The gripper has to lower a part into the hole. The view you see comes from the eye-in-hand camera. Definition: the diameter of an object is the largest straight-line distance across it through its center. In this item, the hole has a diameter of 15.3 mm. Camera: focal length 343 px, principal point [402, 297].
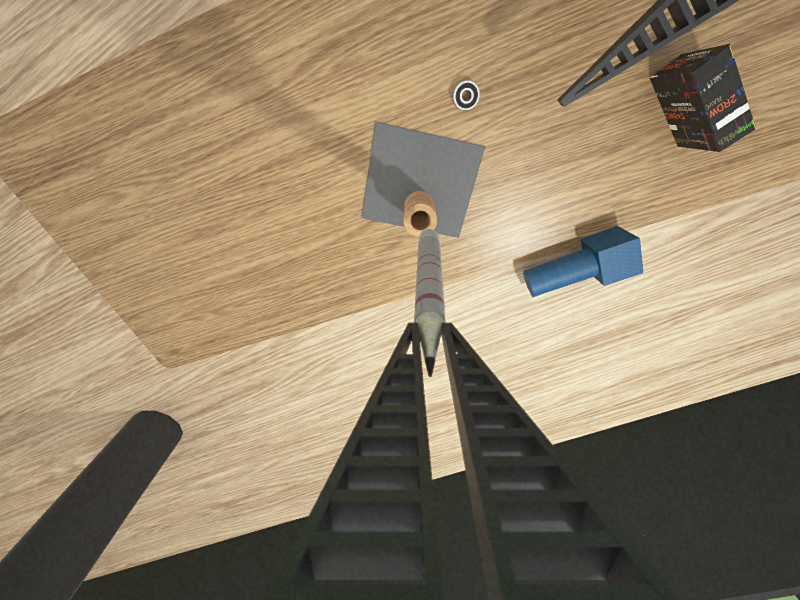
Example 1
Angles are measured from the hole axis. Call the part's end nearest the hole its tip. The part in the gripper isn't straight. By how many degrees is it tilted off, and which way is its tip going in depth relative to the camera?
4°, tip toward the camera
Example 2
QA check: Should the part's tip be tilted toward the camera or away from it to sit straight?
The tip should be tilted 4° away from the camera.
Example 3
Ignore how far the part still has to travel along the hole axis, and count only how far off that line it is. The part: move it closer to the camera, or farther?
Closer
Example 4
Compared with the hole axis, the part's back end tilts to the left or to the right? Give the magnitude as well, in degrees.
left, 3°
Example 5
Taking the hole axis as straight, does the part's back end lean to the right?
no
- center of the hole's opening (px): [420, 220]
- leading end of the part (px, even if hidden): [429, 238]
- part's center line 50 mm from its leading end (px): [429, 273]
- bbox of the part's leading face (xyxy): [420, 229, 438, 246]
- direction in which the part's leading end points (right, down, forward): [0.06, -0.54, 0.84]
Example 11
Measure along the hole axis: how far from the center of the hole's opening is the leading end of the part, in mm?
Can't tell exactly from this far: about 7 to 36 mm. A closer look would help.
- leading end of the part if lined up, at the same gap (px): [421, 232]
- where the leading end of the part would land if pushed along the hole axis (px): [427, 225]
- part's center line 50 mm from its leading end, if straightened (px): [433, 266]
